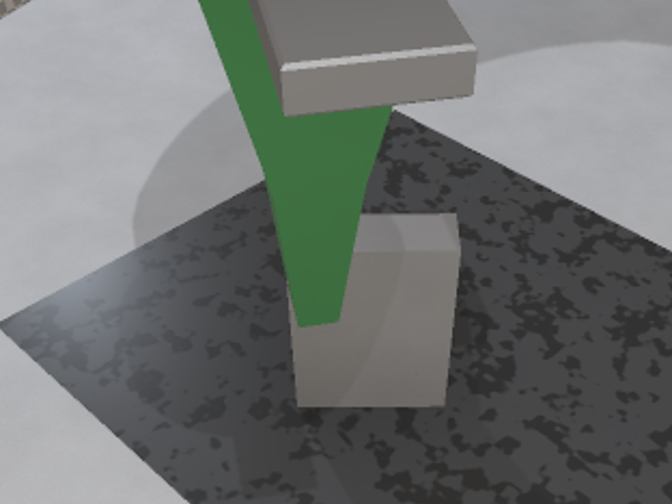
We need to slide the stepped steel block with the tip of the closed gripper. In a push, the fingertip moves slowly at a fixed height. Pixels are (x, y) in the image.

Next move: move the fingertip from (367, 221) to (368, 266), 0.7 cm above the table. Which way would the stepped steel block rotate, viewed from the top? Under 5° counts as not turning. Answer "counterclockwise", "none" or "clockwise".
none
